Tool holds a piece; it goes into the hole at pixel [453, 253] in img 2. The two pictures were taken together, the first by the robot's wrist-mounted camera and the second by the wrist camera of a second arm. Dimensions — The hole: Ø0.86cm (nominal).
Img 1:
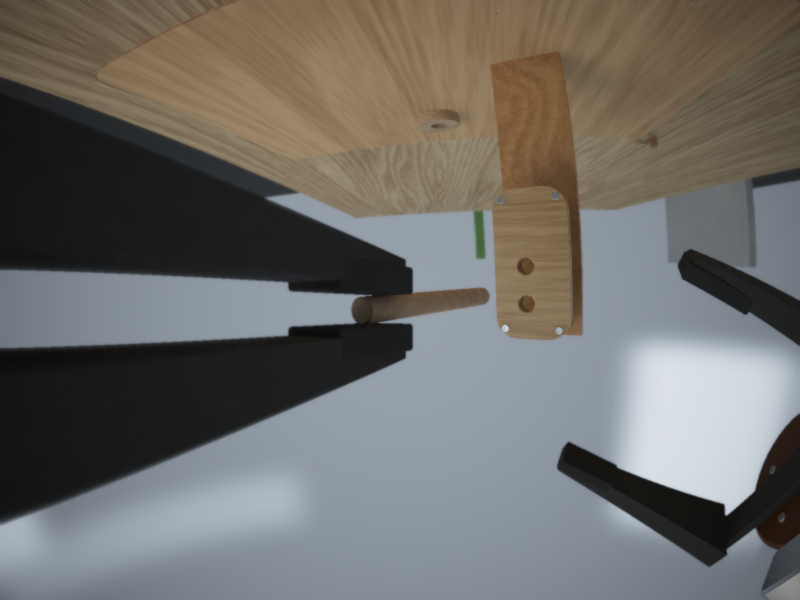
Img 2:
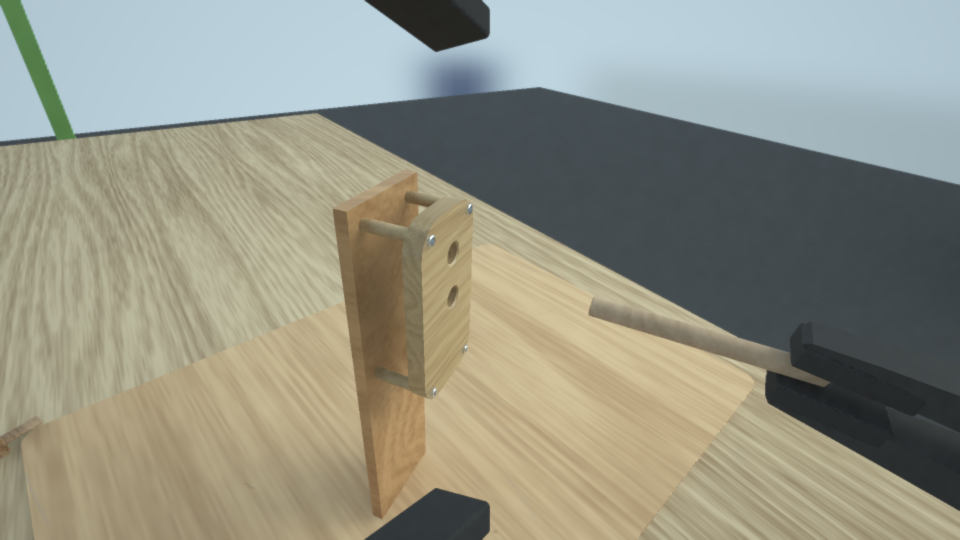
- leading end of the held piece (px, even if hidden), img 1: (481, 296)
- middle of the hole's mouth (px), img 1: (526, 303)
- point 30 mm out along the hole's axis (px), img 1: (508, 311)
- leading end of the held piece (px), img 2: (590, 305)
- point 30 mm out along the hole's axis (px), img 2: (530, 272)
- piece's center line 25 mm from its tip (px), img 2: (664, 327)
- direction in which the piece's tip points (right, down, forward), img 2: [-0.92, -0.27, 0.28]
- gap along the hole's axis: 51.8 mm
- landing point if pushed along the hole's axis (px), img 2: (457, 270)
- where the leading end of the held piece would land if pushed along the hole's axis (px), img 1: (519, 285)
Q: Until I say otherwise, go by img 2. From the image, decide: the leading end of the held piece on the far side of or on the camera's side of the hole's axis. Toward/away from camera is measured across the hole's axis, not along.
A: far side
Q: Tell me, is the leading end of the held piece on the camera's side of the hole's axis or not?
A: no
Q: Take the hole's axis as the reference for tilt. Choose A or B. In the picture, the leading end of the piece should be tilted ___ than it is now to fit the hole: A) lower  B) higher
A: A
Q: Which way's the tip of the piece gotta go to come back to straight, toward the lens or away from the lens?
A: Away
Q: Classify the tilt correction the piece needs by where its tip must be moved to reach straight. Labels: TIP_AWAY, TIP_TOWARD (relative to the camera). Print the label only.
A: TIP_AWAY
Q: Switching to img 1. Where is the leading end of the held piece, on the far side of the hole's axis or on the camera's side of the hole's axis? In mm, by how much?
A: 0.3 mm to the far side
